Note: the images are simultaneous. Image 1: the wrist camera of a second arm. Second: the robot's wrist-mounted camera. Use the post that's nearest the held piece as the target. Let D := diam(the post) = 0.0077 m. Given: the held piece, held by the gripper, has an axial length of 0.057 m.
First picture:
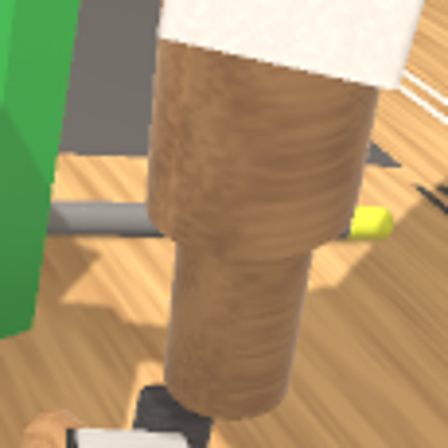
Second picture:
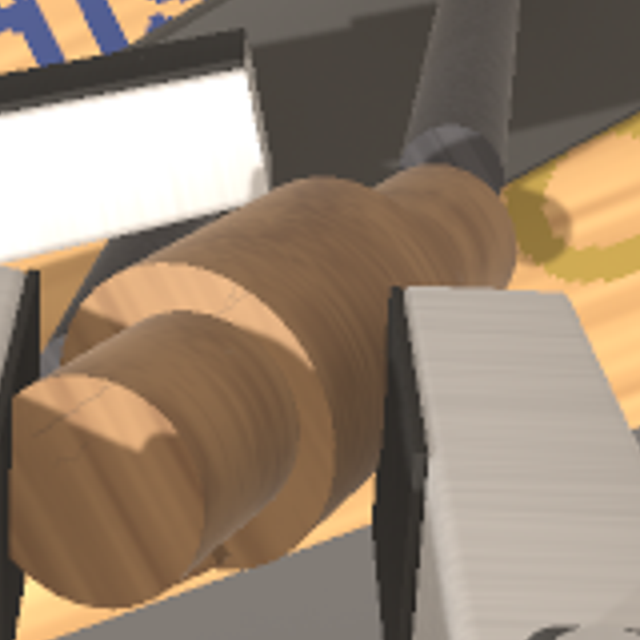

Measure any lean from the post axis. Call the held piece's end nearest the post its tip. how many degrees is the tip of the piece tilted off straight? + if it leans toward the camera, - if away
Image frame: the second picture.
-2°
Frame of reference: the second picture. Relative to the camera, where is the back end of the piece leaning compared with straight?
Toward the camera
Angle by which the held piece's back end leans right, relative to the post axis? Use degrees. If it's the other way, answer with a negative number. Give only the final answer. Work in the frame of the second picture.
-16
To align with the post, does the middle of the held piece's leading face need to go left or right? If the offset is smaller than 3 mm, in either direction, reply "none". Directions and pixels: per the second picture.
none
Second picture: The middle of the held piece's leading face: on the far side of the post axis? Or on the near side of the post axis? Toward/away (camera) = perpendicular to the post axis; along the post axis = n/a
Far side
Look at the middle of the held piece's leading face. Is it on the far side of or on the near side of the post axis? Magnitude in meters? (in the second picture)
0.0041 m to the far side
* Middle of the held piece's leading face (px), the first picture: x=226, y=379
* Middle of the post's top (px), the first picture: x=177, y=401
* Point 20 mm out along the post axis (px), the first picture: x=219, y=204
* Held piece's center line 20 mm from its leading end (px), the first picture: x=250, y=200
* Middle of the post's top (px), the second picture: x=450, y=176
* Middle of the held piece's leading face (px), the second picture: x=439, y=244
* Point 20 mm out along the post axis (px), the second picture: x=436, y=265
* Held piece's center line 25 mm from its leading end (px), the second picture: x=315, y=332
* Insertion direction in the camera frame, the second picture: [0.10, -0.42, 0.90]
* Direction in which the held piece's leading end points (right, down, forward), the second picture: [0.36, -0.32, 0.88]
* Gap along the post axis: 0.0036 m
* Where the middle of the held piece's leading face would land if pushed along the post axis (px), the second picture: x=441, y=229
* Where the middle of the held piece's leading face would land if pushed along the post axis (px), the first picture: x=218, y=412
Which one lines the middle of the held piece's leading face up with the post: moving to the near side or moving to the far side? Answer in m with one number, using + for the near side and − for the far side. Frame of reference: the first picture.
-0.0005
